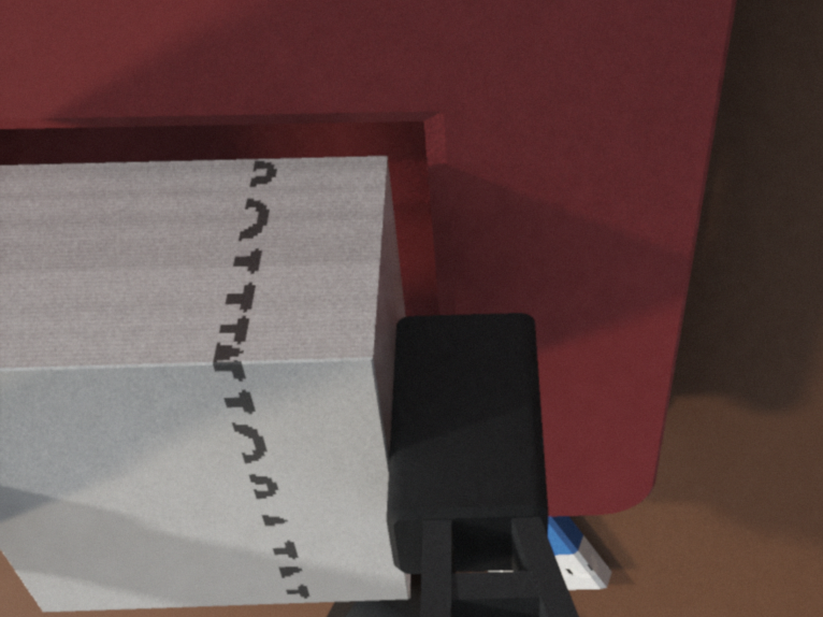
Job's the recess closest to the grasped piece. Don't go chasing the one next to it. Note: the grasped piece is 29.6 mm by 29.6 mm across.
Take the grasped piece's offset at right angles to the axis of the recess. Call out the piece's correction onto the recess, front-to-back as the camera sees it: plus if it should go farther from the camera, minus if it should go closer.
+2.8 mm
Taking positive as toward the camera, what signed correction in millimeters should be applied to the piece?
-2.8 mm
